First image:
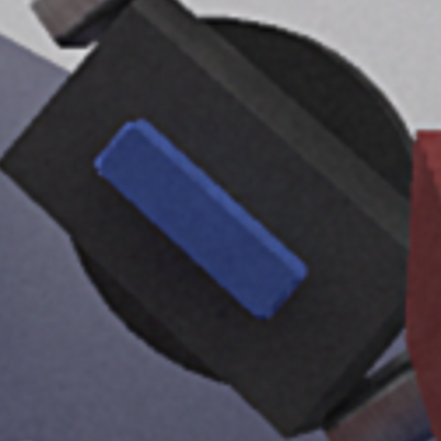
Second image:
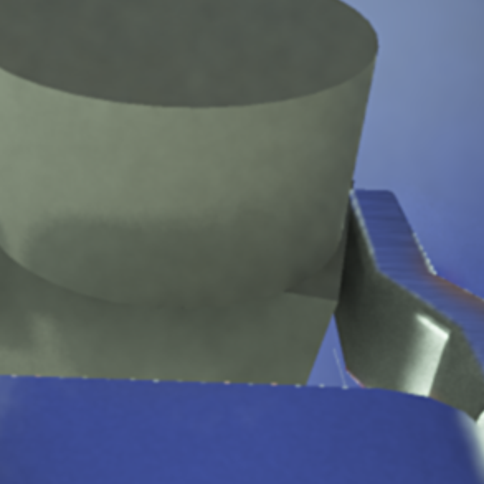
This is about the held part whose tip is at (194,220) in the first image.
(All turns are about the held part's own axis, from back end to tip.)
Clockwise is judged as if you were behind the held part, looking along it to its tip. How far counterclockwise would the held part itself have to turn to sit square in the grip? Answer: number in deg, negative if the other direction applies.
13
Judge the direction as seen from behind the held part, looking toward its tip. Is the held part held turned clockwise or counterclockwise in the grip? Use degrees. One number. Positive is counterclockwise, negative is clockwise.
-13
